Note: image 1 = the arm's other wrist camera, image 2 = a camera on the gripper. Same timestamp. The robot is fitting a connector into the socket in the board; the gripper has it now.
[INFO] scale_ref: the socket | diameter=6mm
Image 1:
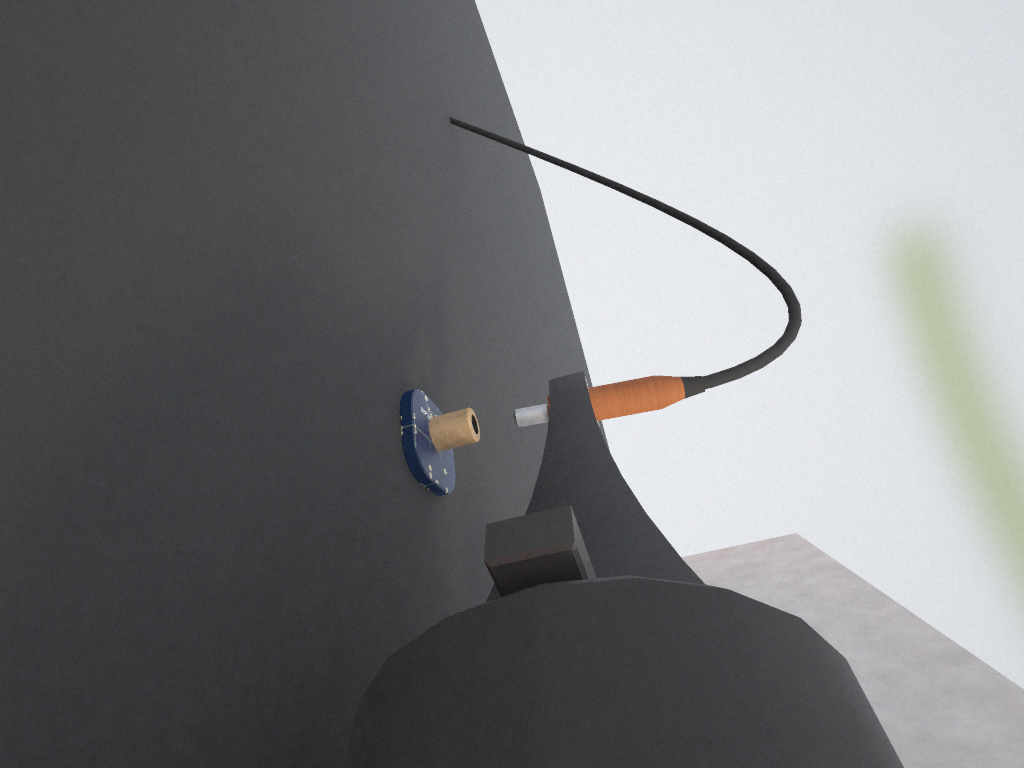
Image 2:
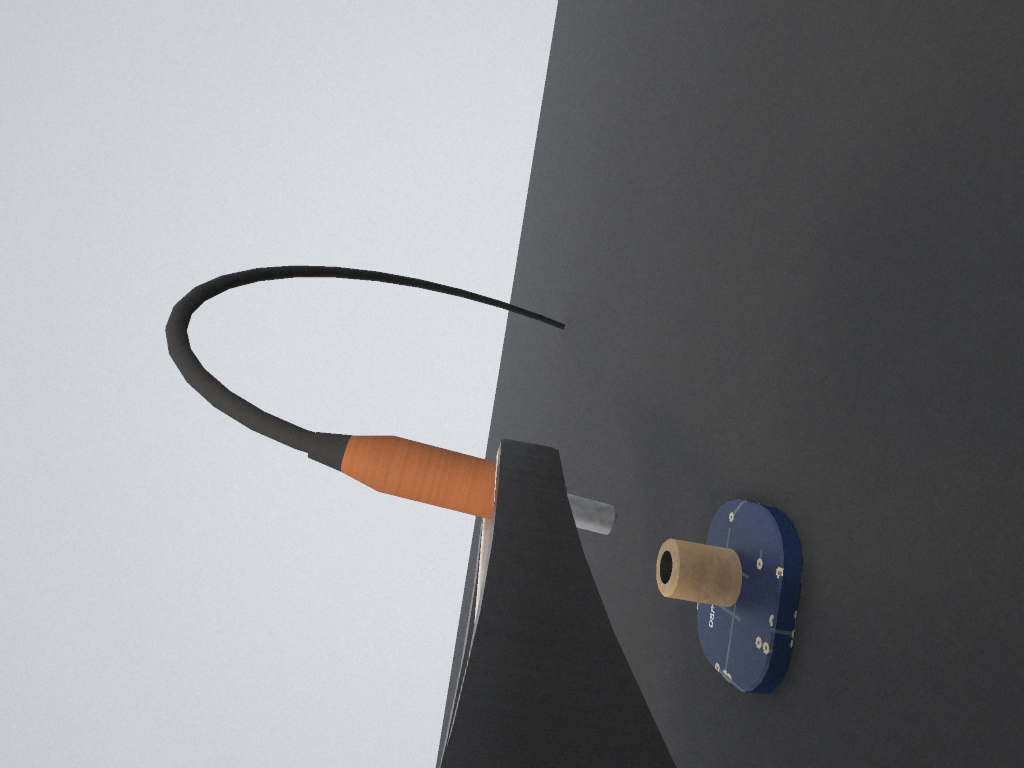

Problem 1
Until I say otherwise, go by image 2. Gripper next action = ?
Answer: Swing the connector's back end 4 degrees down in the image and 3 degrees away from the camera, pivoting on its tip. Shift the connector 6.6 mm down in the image and 0.7 mm toward the camera. Then push it straight in.
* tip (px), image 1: (514, 418)
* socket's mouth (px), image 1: (474, 424)
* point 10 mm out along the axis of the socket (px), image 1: (507, 416)
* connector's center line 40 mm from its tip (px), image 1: (648, 394)
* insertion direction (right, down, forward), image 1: [-0.95, 0.26, 0.15]
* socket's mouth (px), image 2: (666, 567)
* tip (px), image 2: (613, 520)
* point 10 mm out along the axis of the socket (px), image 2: (613, 558)
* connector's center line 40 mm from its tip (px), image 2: (401, 467)
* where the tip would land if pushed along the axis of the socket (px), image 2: (668, 530)
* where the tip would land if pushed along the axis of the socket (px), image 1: (480, 427)
